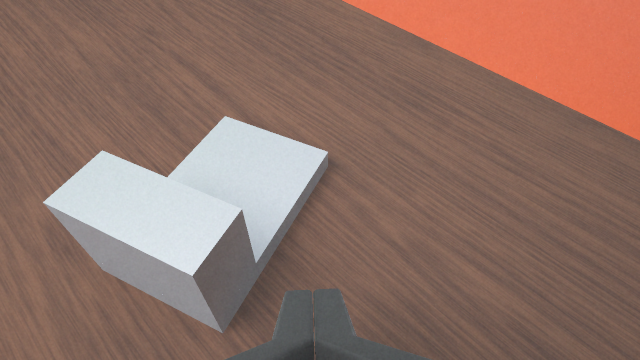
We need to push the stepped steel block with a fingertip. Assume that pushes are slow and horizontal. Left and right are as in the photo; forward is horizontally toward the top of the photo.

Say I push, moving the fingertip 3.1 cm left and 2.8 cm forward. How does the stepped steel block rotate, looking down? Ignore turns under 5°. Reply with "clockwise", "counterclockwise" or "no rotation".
no rotation

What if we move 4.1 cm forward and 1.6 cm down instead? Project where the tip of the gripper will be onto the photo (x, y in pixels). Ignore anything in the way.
(315, 234)

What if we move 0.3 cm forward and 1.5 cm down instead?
(314, 332)

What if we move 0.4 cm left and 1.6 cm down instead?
(301, 343)
